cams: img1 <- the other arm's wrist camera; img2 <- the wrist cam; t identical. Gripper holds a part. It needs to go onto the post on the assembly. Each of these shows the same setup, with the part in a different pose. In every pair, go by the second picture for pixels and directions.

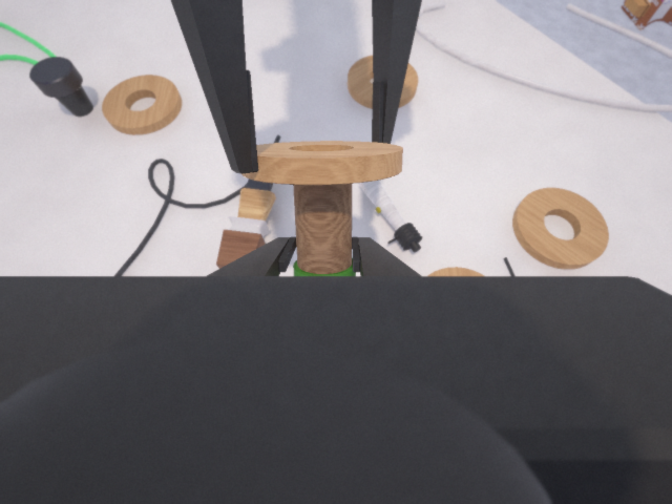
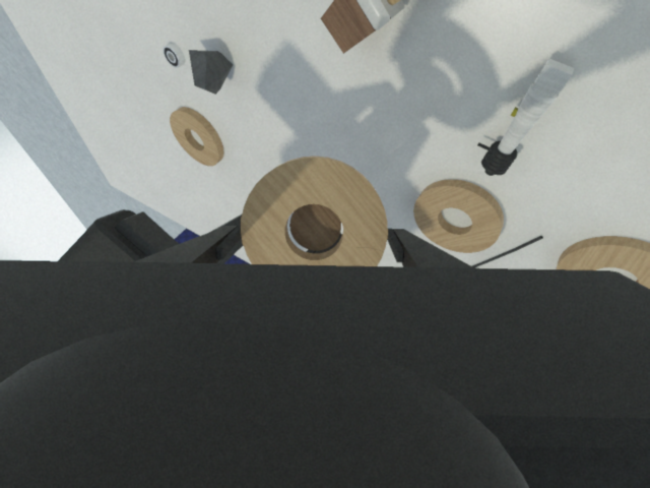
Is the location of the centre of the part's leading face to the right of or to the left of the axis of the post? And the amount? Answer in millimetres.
Right, 0.1 mm

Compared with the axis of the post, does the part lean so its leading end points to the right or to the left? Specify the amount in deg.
Right, 0.3°
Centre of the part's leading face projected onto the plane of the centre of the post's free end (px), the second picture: x=315, y=225
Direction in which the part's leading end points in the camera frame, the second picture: [0.01, -0.31, 0.95]

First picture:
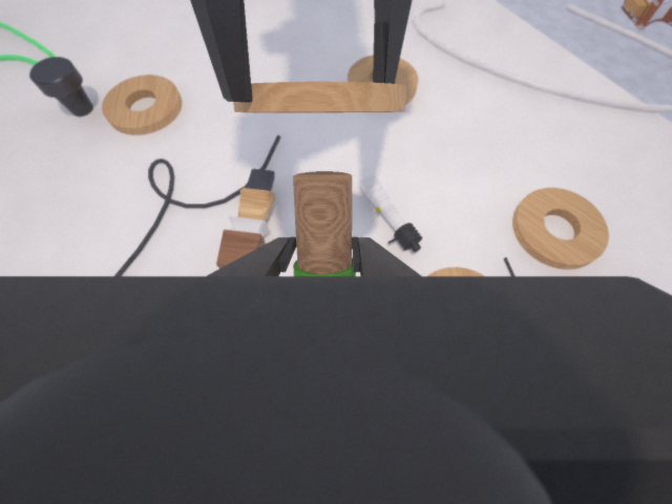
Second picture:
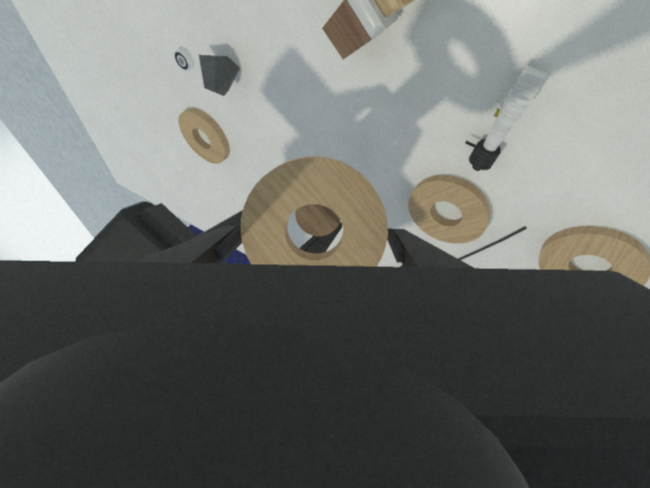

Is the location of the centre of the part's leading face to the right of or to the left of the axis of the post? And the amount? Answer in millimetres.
0.0 mm

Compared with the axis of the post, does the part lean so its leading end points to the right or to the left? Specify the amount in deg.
0.0°
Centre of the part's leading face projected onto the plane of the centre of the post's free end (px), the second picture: x=318, y=214
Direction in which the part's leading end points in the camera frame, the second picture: [0.01, -0.31, 0.95]

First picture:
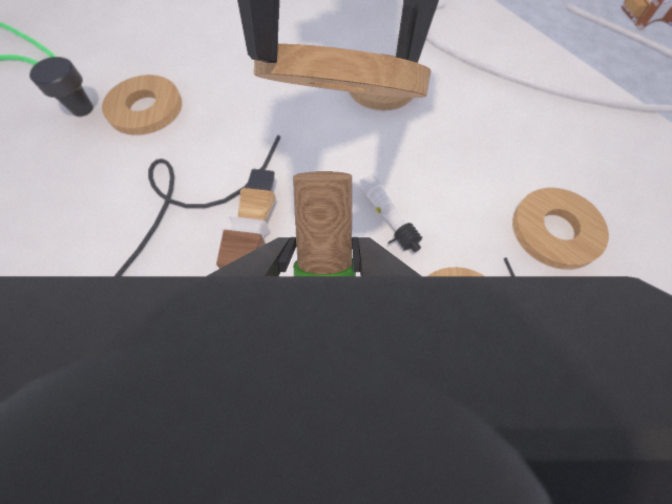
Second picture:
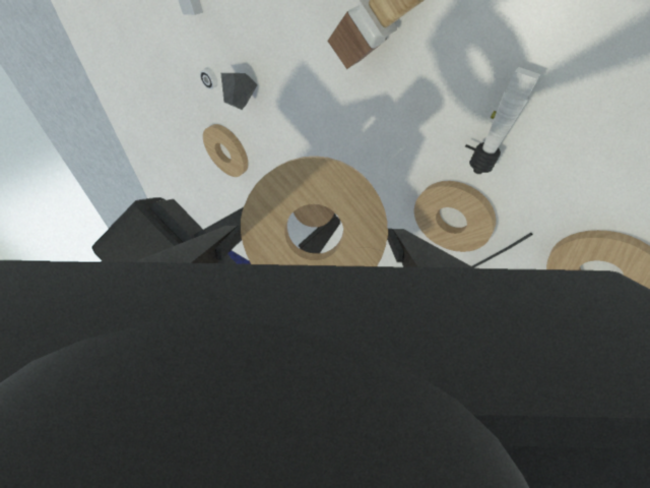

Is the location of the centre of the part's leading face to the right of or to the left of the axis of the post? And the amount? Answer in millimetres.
Right, 5.1 mm

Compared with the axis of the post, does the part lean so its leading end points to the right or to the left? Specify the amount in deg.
Left, 4.5°
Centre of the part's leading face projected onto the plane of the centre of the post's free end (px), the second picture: x=323, y=215
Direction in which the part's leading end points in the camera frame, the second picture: [0.01, -0.31, 0.95]

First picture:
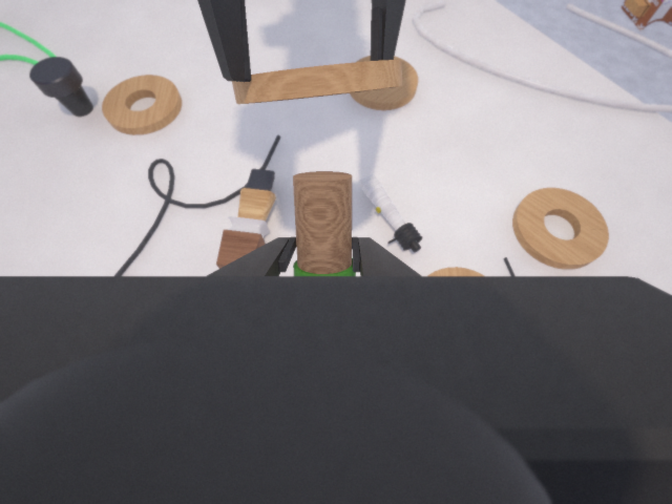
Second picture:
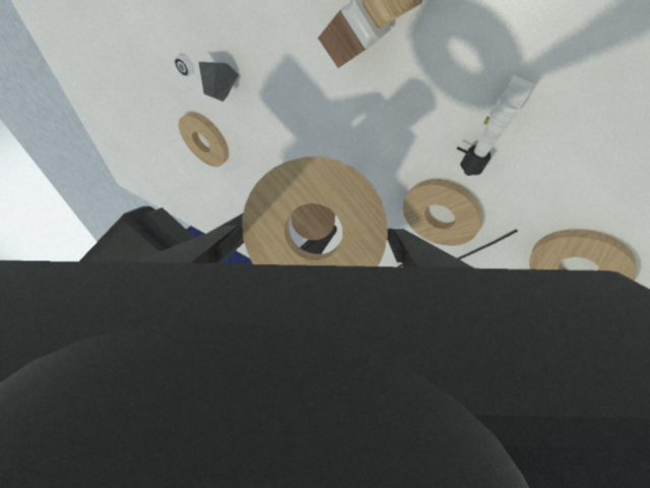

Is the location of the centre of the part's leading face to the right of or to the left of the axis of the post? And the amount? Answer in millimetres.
Right, 3.2 mm

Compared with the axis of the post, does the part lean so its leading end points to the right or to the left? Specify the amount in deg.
Right, 6.1°
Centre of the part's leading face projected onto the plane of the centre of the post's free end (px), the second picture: x=319, y=211
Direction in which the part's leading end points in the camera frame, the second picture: [0.11, -0.27, 0.96]
